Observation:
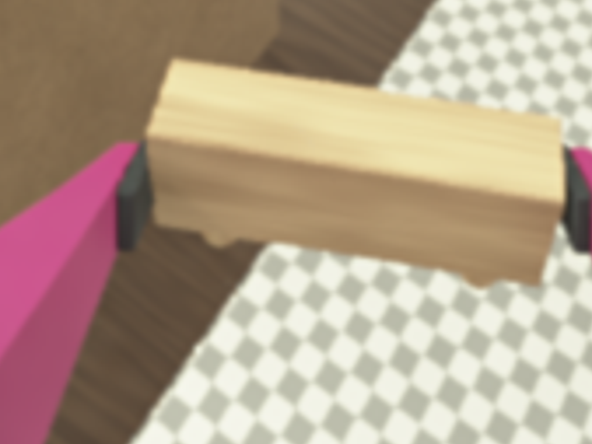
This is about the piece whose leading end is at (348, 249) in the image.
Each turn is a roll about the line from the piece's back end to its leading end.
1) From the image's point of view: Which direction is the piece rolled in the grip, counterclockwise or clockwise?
clockwise
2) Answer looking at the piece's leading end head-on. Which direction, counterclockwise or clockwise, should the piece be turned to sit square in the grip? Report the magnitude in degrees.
clockwise, 8°
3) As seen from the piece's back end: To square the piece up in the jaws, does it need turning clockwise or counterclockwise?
counterclockwise
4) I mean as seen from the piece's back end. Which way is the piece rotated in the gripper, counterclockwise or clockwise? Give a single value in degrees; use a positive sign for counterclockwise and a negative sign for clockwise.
-8
